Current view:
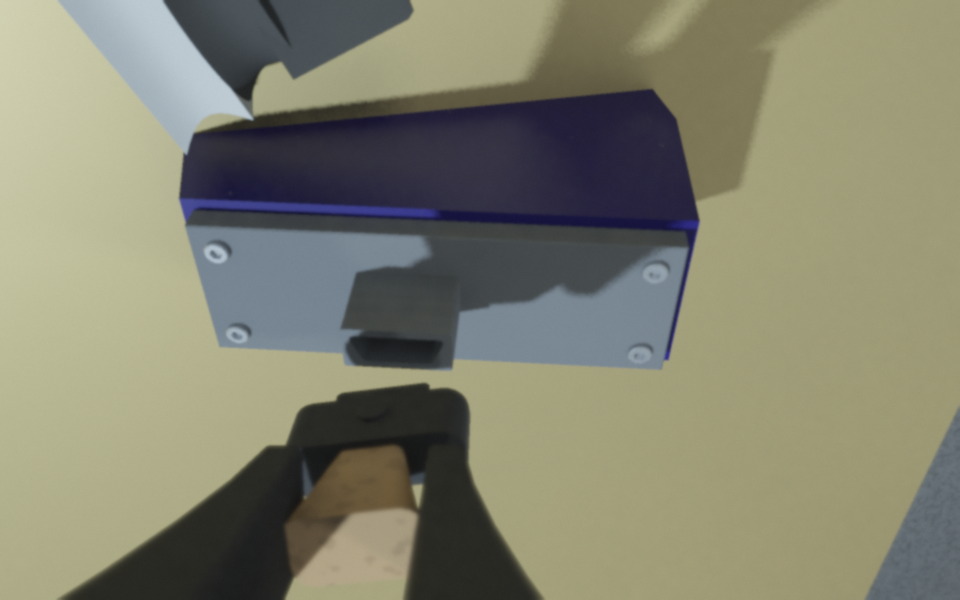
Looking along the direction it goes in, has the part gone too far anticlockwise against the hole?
Yes
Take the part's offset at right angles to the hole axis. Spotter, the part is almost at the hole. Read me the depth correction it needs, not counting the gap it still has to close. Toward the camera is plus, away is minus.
+3.0 mm
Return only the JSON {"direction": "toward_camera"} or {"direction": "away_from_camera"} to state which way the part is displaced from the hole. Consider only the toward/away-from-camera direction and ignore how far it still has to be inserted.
{"direction": "away_from_camera"}
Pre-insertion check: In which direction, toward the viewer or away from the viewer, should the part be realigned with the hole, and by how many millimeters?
Toward the viewer, 3.0 mm
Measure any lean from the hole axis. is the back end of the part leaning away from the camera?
no
